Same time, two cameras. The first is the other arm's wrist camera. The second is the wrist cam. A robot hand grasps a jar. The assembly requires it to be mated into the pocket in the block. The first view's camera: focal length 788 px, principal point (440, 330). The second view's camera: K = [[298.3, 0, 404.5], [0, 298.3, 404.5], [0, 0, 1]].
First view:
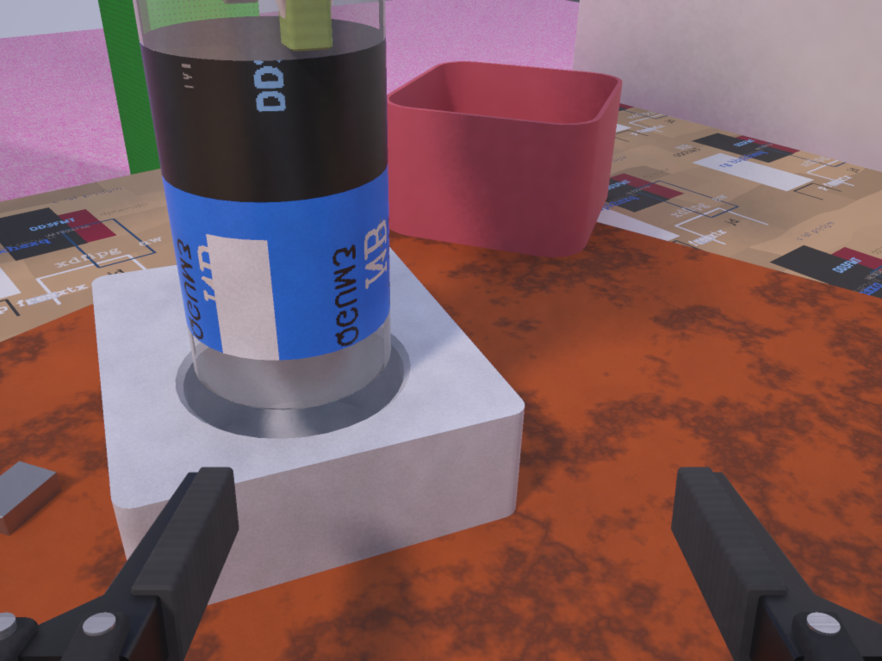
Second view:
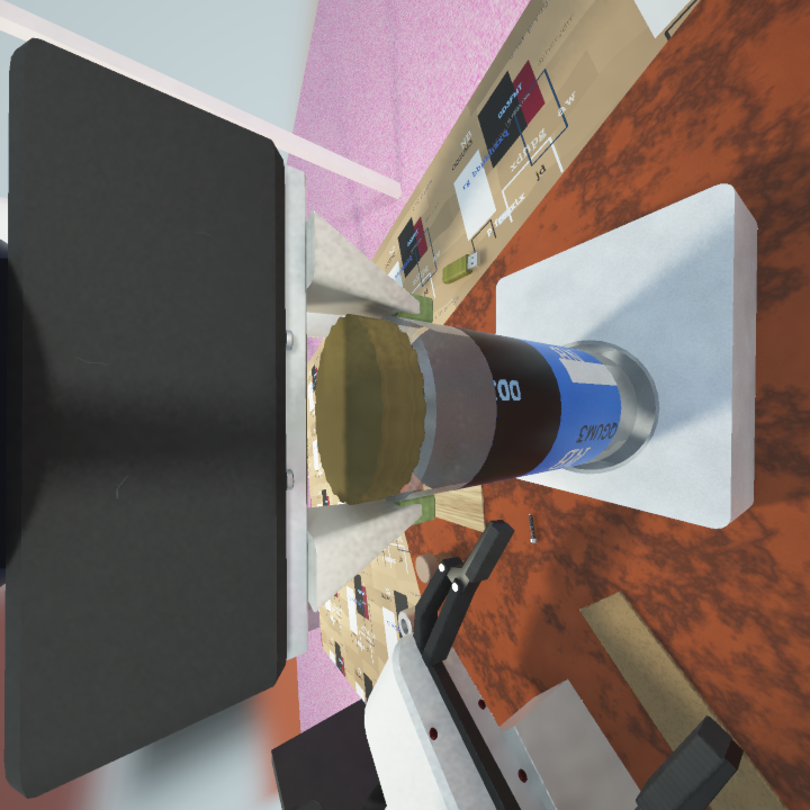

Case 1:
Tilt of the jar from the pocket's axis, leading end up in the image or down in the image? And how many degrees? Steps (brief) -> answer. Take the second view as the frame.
Leading end at (573, 407)
50 mm back along its center line: (512, 407)
If it were straight, that would be at (512, 407)
The difference has a component of 0.0 px up in the image
At about 2.21 px/mm, that's 0.0 / 2.21 = 0.0 mm
Its tail end leans asin(0.0 / 50) = 0° that way
So: 0°
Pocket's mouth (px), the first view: (295, 366)
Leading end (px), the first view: (294, 356)
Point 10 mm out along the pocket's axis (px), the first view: (293, 339)
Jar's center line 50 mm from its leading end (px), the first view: (281, 205)
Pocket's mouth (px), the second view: (576, 407)
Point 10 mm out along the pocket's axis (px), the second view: (566, 407)
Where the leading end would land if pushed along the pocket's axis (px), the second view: (576, 407)
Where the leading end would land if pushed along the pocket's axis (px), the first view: (295, 366)
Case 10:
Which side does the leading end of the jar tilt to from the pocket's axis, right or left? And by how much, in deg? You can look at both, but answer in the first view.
0°
